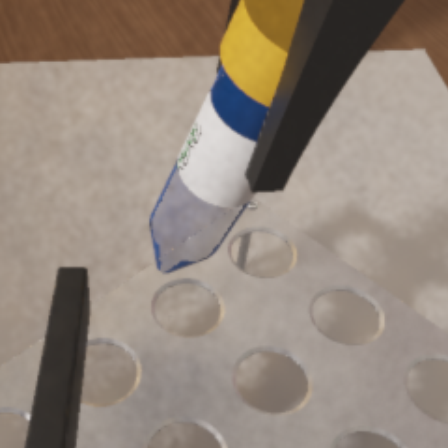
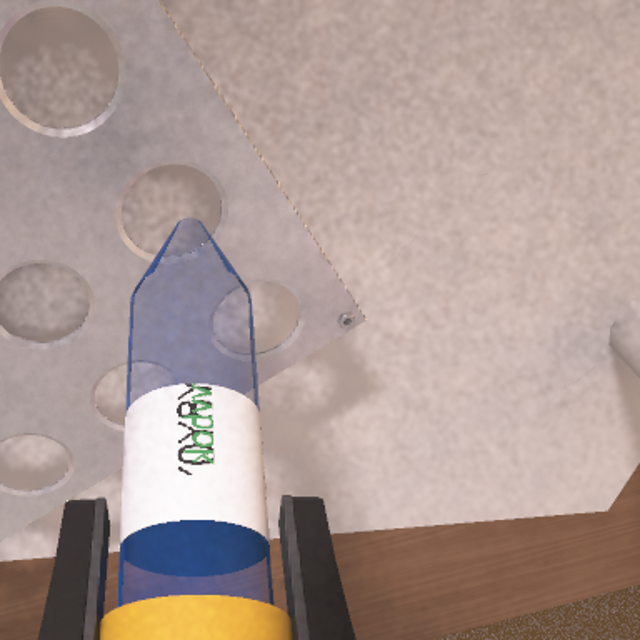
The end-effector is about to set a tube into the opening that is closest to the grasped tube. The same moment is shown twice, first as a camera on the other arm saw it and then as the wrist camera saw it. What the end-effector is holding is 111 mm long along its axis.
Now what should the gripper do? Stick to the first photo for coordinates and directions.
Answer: Tilt the tube's rear end 17 degrees left and 5 degrees farther from the camera, pivoting on its tip. Move the tube 10.6 mm right and 2.0 mm farther from the camera. Then slide it straight in.
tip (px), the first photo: (164, 266)
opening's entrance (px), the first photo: (187, 307)
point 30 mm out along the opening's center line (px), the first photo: (192, 261)
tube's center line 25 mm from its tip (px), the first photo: (186, 228)
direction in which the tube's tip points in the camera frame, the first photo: [-0.28, 0.49, 0.83]
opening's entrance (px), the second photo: (172, 214)
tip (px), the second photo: (189, 228)
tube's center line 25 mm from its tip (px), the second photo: (191, 307)
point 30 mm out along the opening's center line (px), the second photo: (189, 271)
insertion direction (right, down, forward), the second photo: [-0.16, -0.65, 0.74]
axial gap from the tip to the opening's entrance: 28.0 mm
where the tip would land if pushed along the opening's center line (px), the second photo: (173, 177)
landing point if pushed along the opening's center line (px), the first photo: (162, 308)
